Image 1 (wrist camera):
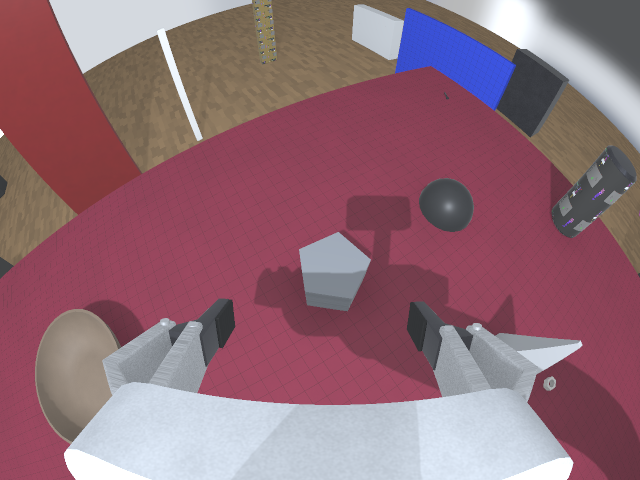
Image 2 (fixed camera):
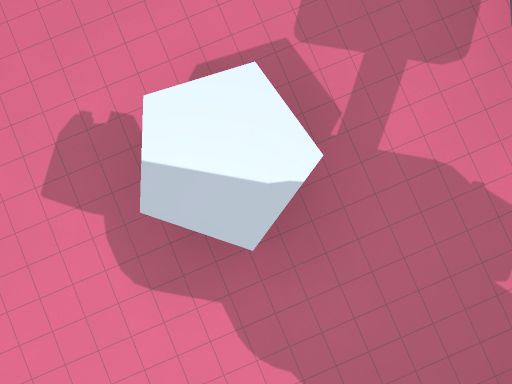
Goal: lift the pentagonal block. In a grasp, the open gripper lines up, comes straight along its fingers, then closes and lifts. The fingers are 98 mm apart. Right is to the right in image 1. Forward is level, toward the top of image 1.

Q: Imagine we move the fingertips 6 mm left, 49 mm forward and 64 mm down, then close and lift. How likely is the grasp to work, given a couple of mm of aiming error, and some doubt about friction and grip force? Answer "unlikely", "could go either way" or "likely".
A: could go either way

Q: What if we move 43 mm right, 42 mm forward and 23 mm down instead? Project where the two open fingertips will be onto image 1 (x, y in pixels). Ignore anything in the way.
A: (312, 262) and (448, 262)

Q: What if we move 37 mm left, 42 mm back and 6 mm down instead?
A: (173, 378) and (343, 394)
